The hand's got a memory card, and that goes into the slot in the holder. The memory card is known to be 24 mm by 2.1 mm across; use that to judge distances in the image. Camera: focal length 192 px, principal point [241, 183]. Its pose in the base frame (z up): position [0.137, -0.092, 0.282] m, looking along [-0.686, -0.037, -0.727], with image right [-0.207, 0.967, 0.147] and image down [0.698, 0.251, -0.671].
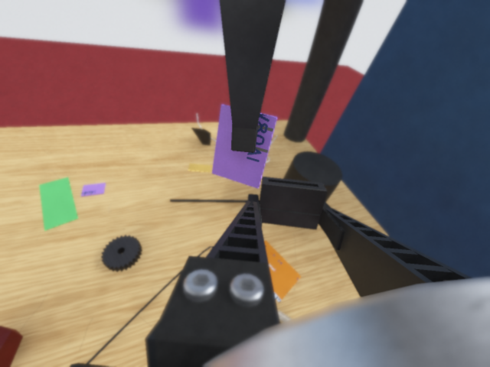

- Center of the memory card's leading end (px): [235, 180]
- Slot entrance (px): [293, 182]
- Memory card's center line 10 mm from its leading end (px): [238, 160]
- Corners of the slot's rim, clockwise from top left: [268, 179], [317, 184], [319, 186], [268, 181]
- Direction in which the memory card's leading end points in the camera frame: [-0.19, 0.89, 0.42]
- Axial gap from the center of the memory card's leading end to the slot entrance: 1.6 mm
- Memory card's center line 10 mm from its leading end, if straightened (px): [236, 160]

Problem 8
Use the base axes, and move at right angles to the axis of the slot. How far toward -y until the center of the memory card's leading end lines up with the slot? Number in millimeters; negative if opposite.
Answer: -28.4

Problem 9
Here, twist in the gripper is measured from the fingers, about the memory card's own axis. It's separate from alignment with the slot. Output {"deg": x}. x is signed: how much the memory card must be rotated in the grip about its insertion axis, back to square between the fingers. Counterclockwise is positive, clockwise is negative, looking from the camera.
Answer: {"deg": 12}

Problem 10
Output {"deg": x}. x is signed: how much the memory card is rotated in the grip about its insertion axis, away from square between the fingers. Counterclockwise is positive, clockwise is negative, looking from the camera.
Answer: {"deg": -12}

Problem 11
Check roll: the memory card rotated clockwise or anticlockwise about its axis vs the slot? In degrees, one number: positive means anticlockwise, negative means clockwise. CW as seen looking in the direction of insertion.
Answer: -12

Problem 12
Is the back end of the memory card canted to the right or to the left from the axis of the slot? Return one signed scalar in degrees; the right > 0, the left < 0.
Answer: 7

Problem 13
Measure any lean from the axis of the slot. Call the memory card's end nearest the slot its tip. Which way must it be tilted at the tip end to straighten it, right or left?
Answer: right

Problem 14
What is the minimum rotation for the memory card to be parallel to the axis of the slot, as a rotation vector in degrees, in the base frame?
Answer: [7, 0, 3]

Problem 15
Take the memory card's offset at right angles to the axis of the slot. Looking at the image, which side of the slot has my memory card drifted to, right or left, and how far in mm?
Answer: Left, 28.5 mm

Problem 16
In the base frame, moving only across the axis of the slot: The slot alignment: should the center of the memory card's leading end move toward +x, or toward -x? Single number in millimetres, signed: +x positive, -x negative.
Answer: -10.0

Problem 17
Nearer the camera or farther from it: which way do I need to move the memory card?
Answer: Farther from it.
